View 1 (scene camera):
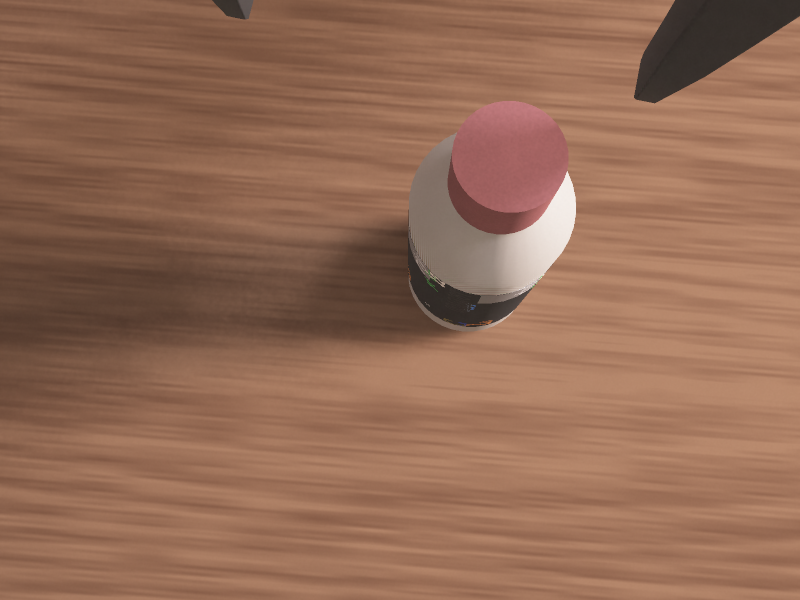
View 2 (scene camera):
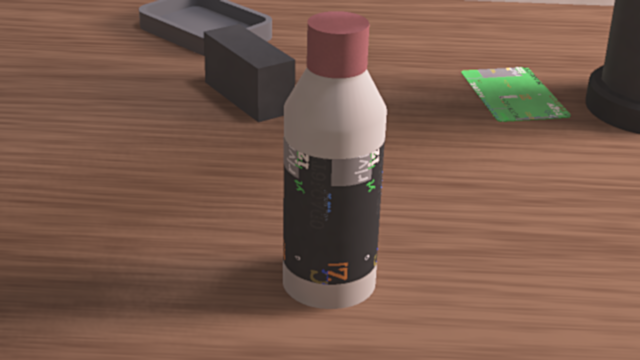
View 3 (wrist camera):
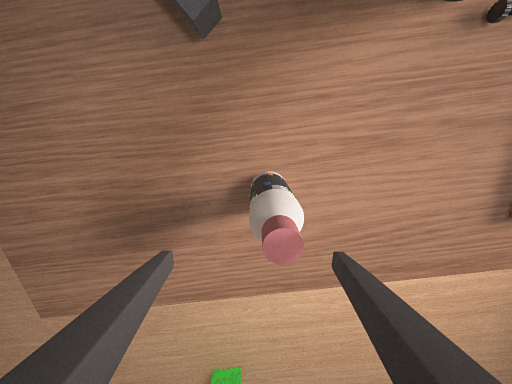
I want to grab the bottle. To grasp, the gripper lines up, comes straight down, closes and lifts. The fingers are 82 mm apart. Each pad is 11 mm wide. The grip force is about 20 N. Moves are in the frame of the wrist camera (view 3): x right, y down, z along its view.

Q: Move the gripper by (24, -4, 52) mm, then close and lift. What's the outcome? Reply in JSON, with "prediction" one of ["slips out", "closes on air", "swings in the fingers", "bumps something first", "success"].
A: {"prediction": "success"}

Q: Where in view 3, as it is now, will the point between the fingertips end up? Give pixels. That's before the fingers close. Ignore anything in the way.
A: (284, 230)
